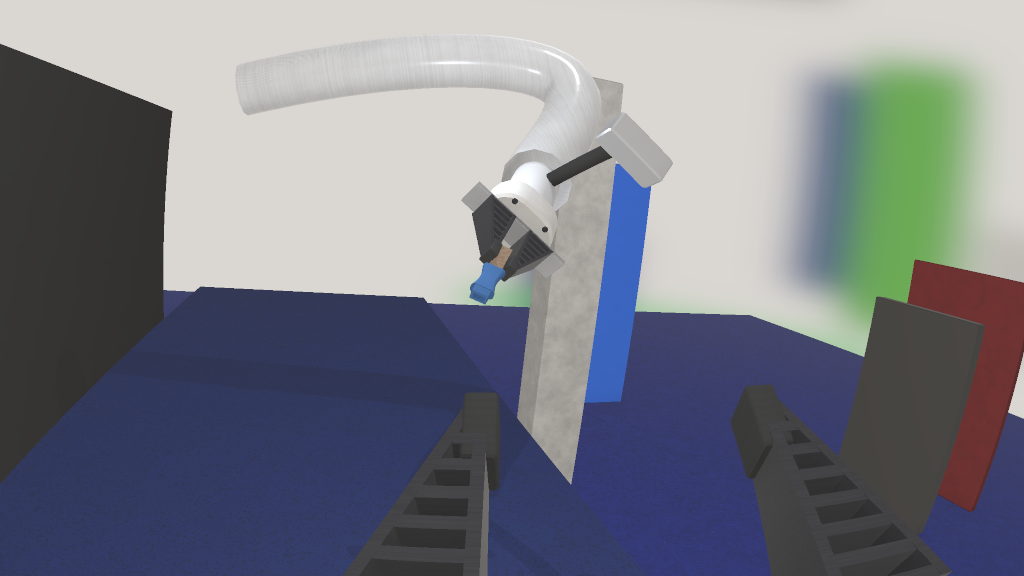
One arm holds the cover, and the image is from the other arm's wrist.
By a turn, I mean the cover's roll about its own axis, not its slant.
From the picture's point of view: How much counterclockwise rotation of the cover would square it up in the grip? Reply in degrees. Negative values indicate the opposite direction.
-23
